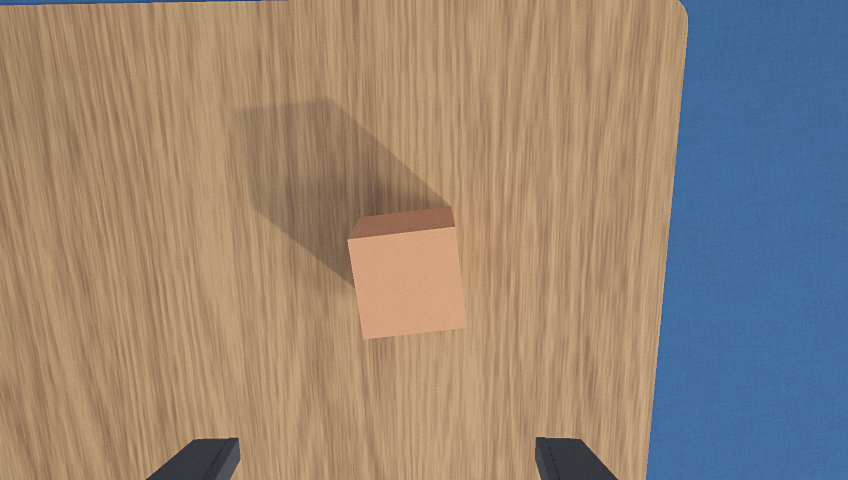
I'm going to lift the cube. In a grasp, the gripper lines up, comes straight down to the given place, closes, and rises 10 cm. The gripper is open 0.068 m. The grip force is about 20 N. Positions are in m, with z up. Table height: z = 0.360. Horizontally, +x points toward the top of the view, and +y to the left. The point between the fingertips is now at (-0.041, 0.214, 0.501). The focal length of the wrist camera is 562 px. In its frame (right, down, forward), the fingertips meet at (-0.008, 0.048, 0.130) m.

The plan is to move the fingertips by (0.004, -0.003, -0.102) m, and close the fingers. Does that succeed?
Yes.
